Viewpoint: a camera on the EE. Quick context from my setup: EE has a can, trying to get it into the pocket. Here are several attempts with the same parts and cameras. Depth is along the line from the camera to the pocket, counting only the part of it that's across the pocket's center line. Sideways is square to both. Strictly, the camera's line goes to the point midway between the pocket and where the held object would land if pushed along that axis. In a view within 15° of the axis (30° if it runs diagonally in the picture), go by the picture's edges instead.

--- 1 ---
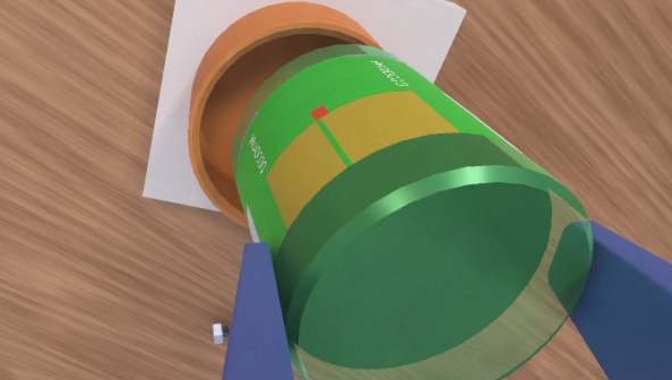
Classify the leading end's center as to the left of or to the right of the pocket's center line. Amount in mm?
Right, 8 mm
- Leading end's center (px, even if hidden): (332, 149)
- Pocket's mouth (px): (301, 143)
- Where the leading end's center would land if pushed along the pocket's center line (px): (329, 141)
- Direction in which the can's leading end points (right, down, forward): [-0.17, -0.60, 0.78]
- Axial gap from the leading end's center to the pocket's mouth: 5 mm

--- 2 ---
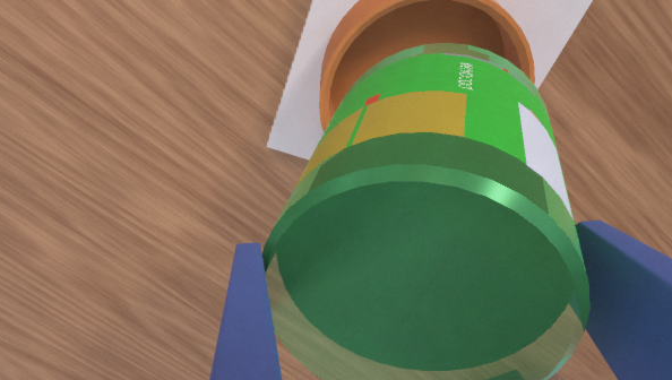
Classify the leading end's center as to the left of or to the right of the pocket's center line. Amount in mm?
Left, 2 mm
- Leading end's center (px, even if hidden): (432, 149)
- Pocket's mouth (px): (423, 102)
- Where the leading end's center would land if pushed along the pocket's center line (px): (420, 111)
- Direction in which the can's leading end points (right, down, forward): [0.31, -0.59, 0.75]
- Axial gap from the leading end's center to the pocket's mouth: 30 mm

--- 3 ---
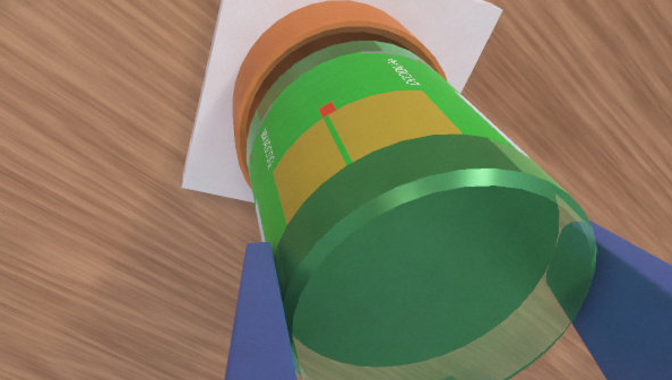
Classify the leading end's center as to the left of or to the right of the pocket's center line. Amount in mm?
0 mm
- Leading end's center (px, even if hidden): (347, 145)
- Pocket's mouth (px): (343, 137)
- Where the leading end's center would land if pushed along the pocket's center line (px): (340, 130)
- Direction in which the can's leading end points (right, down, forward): [-0.10, -0.62, 0.78]
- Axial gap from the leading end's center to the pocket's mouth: 12 mm

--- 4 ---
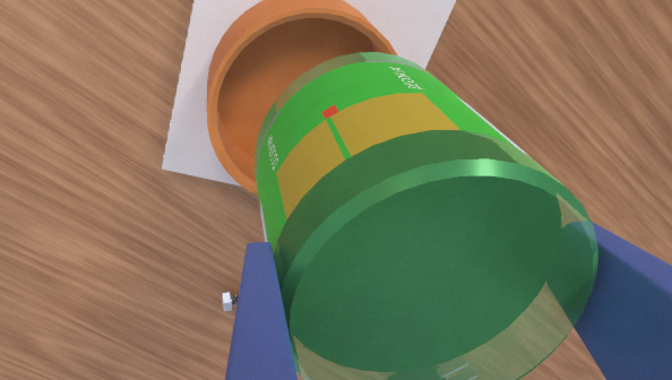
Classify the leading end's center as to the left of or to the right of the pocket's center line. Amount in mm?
Right, 8 mm
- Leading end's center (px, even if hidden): (354, 156)
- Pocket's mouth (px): (307, 117)
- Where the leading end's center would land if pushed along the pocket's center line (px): (336, 119)
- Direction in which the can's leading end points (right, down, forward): [-0.06, -0.57, 0.82]
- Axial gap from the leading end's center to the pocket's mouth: 29 mm

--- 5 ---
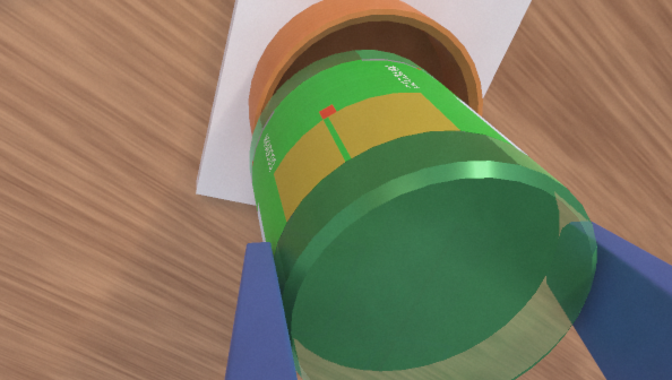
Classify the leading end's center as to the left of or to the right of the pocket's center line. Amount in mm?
Left, 7 mm
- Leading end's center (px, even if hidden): (349, 154)
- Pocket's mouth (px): (367, 133)
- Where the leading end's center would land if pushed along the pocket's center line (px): (347, 150)
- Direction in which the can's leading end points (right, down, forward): [-0.09, -0.58, 0.81]
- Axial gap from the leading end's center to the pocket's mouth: 3 mm

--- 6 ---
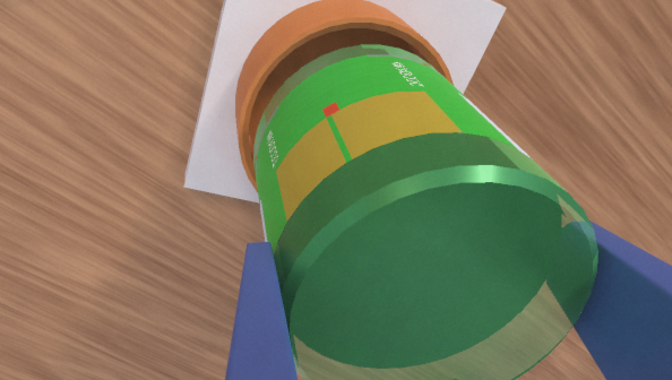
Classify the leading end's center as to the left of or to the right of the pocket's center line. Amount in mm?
0 mm
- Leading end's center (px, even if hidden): (354, 149)
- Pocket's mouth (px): (347, 134)
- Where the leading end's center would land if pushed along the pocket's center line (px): (347, 134)
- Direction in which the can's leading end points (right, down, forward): [-0.07, -0.60, 0.80]
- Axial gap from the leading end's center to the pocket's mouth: 11 mm
